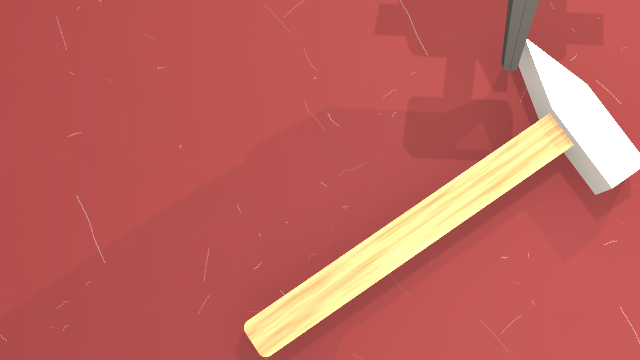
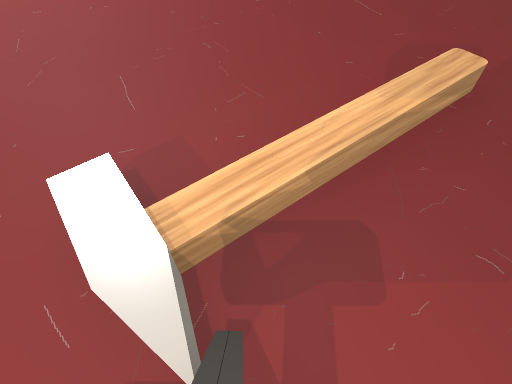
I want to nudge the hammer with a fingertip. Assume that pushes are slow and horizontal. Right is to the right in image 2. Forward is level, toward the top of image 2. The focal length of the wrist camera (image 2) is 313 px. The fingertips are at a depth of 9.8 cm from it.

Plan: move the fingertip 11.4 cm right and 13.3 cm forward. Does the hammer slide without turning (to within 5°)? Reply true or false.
true

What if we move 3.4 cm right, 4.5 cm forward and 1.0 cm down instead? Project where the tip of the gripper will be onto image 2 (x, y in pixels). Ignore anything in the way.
(316, 231)
